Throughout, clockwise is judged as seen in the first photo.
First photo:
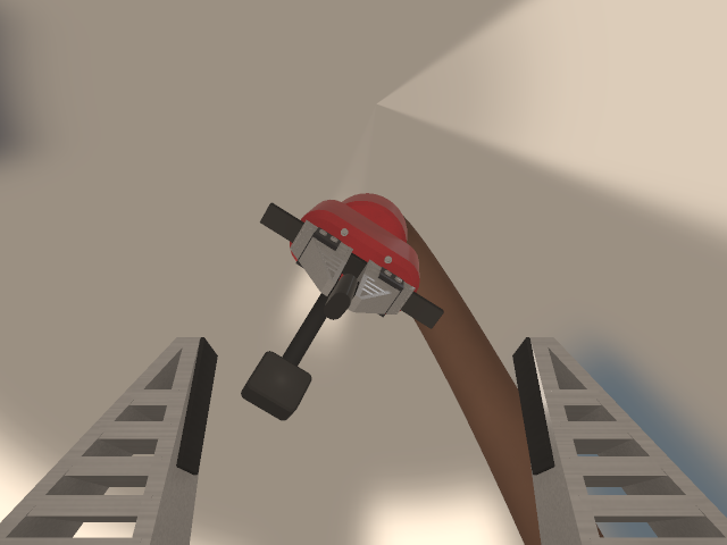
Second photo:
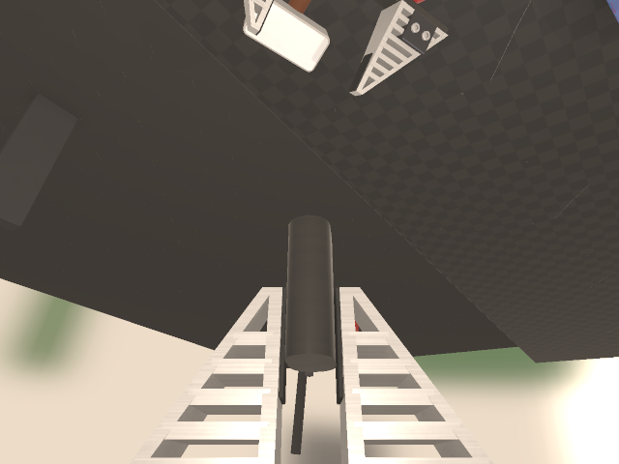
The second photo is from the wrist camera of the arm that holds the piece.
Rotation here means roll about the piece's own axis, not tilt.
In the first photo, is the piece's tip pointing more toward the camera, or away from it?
toward
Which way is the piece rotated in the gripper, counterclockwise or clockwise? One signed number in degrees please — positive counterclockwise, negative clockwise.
-6
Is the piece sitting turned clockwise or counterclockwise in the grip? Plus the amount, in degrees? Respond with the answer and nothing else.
clockwise, 6 degrees
